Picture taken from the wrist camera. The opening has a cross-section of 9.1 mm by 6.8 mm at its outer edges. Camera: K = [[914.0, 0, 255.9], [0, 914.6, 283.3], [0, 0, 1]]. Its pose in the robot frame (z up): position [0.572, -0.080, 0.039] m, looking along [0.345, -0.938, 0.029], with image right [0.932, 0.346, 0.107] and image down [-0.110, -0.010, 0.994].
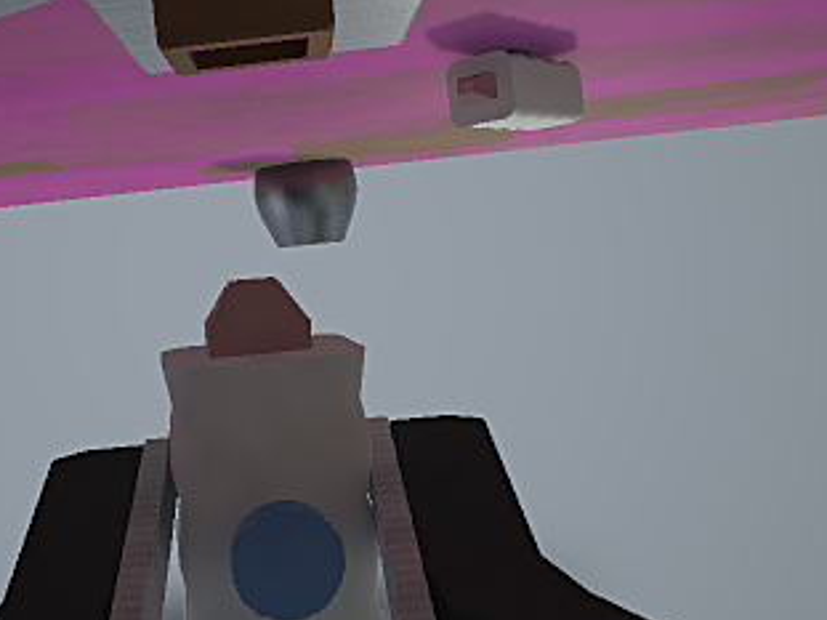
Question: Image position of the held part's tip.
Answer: (251, 279)
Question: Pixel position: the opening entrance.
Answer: (249, 54)
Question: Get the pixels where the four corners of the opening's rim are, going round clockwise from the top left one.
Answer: (186, 51), (308, 37), (307, 57), (196, 70)
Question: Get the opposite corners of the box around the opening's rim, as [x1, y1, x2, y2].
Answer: [186, 37, 308, 70]
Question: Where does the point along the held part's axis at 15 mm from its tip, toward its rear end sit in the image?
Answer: (267, 464)
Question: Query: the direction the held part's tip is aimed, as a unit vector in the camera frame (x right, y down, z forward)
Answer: [-0.08, -1.00, -0.05]
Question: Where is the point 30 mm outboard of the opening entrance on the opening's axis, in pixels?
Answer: (290, 436)
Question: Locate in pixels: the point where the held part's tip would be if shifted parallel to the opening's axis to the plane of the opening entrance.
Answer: (228, 60)
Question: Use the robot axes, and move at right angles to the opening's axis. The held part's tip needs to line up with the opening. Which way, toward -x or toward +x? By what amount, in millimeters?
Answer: 1 mm +x
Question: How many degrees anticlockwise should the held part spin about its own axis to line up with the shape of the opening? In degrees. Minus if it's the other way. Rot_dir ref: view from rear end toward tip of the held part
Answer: +9
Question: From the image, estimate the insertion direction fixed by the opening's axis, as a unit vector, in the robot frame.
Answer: [0.00, 0.00, -1.00]
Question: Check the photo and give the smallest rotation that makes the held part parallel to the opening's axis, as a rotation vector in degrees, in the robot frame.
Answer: [-2, 1, 0]
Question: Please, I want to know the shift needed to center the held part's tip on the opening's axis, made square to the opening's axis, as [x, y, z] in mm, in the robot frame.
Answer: [1.1, 1.9, 0.0]
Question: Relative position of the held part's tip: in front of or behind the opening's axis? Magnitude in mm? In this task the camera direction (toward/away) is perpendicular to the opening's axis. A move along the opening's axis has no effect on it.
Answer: 1 mm behind
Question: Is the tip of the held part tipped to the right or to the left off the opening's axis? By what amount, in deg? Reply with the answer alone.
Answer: 1° right
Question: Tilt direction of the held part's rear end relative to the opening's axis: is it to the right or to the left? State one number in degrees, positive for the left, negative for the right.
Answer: +1
